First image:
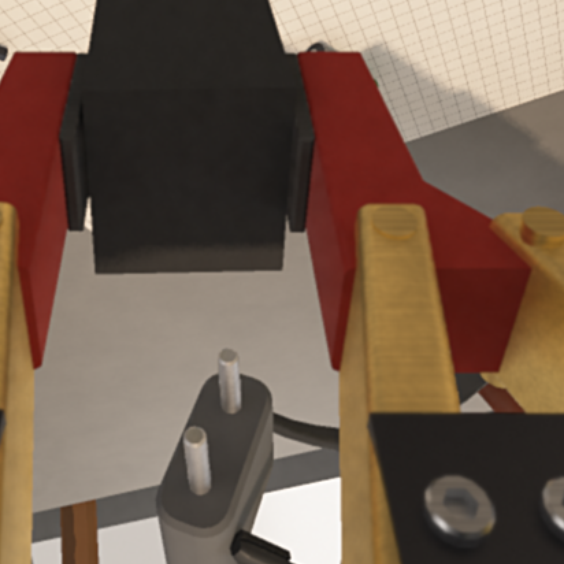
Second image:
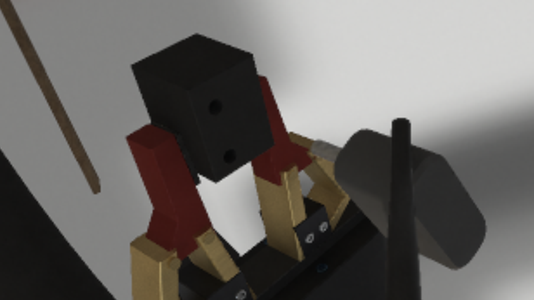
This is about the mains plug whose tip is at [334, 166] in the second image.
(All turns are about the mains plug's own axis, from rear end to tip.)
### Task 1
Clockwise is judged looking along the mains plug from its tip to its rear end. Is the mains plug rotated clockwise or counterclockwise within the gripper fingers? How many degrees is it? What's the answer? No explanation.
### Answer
Clockwise, 29 degrees
